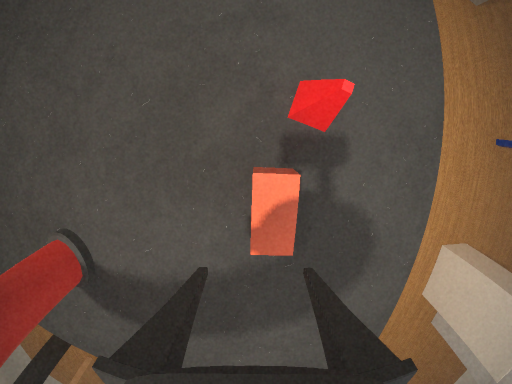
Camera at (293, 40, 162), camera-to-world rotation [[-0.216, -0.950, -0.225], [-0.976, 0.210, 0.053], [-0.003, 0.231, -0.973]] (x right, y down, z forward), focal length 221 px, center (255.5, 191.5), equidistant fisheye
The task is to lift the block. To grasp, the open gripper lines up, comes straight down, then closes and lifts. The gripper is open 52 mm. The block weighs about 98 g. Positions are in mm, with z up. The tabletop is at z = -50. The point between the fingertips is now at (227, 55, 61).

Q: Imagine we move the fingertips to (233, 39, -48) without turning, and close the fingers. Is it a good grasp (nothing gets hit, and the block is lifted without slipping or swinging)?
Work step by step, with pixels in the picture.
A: Open fingertips: (243, 199) and (296, 200)
Their height above the table: 2 mm
Way in: clear.
The fingers overlap it by 37 mm from their tips.
Width at the pads: 37 mm
Once gripped, the pads press on it head-on.
Weight: about 98 g
Center of mass: (272, 209), 5 mm horizontally from the middle of where it's gripped
The pads can hold that.
Answer: Yes.

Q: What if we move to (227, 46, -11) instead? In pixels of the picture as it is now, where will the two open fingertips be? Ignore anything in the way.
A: (235, 220) and (297, 220)

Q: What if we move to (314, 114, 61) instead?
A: (78, 143) and (151, 134)

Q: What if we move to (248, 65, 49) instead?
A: (185, 230) and (276, 232)

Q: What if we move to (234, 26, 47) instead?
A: (256, 238) and (342, 236)

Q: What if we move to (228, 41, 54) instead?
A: (233, 257) and (324, 256)

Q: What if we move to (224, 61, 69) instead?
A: (195, 283) and (294, 285)

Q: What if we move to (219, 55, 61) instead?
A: (212, 281) and (305, 281)

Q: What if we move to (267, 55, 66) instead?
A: (181, 202) and (293, 204)
